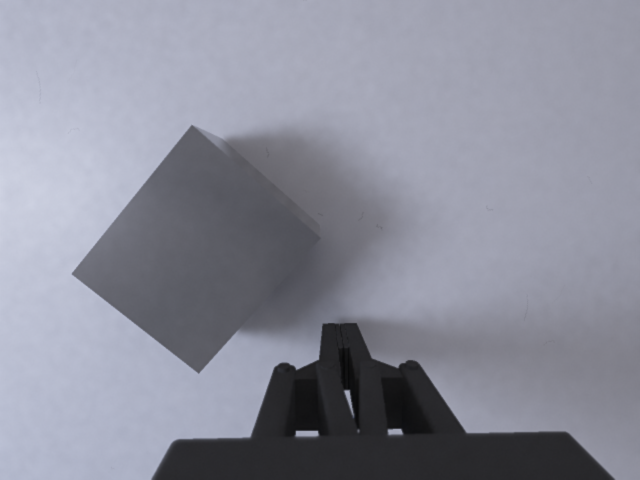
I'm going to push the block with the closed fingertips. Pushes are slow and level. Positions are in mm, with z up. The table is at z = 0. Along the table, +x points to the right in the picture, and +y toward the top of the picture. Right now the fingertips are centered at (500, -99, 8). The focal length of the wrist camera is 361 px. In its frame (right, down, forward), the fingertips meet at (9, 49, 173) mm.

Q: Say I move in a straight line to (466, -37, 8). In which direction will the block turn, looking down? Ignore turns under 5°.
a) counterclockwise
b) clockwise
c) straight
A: a
